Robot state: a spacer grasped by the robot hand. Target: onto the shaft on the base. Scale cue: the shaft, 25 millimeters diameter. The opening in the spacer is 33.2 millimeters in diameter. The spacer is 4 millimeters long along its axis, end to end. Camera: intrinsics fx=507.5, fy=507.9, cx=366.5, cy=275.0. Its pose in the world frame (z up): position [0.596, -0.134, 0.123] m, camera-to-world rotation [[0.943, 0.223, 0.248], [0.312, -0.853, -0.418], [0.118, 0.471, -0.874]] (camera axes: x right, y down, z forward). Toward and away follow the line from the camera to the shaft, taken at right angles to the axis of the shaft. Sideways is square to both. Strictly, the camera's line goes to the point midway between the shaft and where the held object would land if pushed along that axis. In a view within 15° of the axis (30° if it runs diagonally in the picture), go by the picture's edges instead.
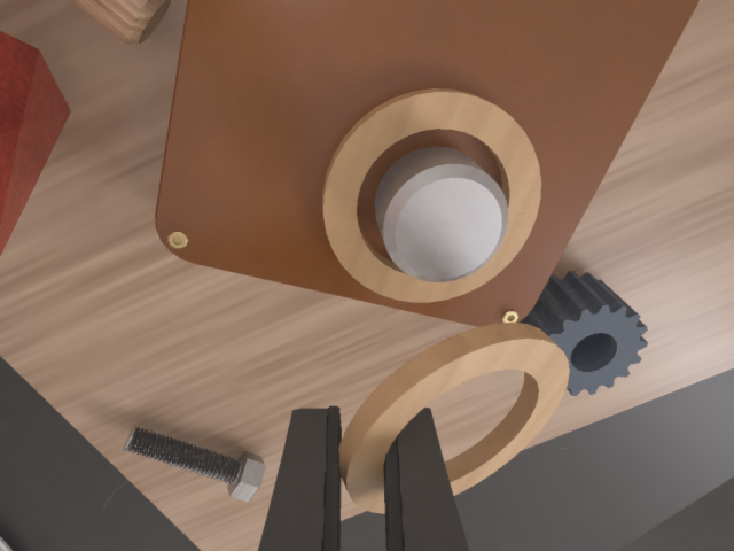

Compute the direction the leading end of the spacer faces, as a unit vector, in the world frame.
[-0.34, 0.07, -0.94]

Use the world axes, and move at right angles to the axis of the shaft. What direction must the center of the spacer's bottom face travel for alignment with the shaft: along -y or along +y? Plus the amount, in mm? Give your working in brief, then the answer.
Move right ≈ 14.6 mm, along [0.73, 0.69, 0.00]
Move farther from the camera ≈ -27.5 mm, along [0.69, -0.73, 0.00]
y: 14.6 × 0.69 + -27.5 × -0.73 = 30.1 mm
So: +y, 30.1 mm

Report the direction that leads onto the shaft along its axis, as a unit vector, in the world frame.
[0.00, 0.00, -1.00]

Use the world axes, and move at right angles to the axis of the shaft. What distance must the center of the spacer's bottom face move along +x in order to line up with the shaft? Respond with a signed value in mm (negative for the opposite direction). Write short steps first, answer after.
Move right ≈ 14.6 mm, along [0.73, 0.69, 0.00]
Move farther from the camera ≈ -27.5 mm, along [0.69, -0.73, 0.00]
x: 14.6 × 0.73 + -27.5 × 0.69 = -8.3 mm
So: -8.3

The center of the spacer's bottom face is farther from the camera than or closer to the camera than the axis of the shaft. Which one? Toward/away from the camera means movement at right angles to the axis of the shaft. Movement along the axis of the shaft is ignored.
farther

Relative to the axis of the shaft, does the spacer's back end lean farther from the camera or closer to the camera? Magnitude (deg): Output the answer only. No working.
farther, 17 degrees

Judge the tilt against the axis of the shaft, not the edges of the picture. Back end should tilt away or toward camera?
toward

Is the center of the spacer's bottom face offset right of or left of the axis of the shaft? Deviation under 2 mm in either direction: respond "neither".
left

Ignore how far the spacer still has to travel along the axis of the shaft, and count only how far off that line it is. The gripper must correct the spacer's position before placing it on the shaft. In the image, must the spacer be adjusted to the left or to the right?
To the right

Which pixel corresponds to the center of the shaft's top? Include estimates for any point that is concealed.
(449, 230)

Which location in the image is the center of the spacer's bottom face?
(451, 415)

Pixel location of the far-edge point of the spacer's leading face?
(472, 461)

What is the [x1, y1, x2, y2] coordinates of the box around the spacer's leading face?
[337, 321, 553, 493]

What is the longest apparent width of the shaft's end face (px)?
111 px

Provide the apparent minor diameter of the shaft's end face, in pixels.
96 px

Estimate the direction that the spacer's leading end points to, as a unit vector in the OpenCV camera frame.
[-0.41, -0.58, 0.71]

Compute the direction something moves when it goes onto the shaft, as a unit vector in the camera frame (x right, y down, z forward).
[-0.12, -0.47, 0.87]

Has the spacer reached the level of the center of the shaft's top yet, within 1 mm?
no

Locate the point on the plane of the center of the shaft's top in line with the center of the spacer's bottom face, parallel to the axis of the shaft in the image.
(431, 360)

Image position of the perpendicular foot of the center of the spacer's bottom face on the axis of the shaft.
(476, 271)

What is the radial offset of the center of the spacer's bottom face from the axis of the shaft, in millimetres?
31.1 mm
